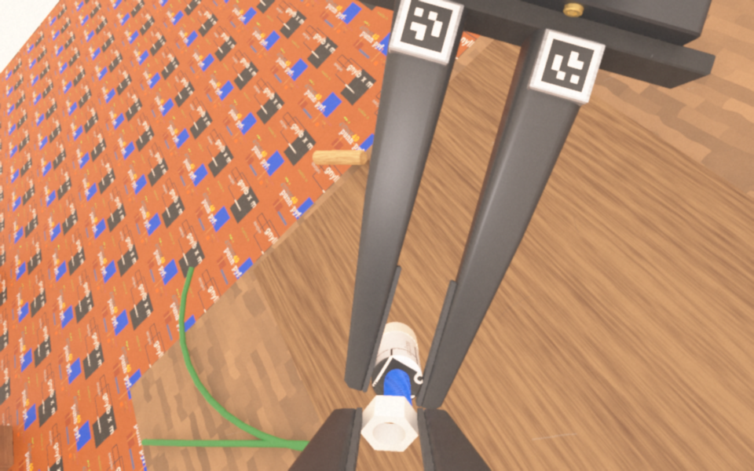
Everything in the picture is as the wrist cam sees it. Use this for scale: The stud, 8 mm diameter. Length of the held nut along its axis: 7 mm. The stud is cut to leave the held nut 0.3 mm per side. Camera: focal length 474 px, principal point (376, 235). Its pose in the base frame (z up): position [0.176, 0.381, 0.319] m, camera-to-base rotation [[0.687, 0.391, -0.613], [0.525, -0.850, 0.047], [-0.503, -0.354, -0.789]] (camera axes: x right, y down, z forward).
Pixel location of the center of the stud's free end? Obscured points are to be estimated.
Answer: (397, 408)
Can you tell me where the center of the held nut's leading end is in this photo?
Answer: (390, 412)
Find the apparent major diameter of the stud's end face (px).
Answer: 28 px
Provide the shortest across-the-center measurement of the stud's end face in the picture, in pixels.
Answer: 26 px
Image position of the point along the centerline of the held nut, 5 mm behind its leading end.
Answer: (389, 428)
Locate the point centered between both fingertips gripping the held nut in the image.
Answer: (389, 414)
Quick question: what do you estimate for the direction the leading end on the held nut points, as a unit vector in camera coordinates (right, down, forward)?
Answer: [0.07, -0.47, 0.88]
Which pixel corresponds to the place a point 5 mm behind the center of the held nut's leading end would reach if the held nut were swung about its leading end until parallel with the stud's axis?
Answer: (390, 422)
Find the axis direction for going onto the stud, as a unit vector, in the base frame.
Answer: [-0.64, 0.16, -0.75]
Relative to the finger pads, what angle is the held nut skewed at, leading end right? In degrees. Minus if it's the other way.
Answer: 3
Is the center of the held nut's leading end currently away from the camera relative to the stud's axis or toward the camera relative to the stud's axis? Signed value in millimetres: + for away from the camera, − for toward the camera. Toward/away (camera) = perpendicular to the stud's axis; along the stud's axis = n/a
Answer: -0.1
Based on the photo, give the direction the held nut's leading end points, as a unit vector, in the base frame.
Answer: [-0.67, 0.48, -0.57]
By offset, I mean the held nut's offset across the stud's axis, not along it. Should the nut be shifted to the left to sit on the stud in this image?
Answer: No
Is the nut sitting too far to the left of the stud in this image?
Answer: Yes
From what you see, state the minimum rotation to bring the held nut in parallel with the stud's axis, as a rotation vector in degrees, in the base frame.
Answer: [-16, -9, 11]
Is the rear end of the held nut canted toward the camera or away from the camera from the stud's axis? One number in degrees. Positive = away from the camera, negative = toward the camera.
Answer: 21
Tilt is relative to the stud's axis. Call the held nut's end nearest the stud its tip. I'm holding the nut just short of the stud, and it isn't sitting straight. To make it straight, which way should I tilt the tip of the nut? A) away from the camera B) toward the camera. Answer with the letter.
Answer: A
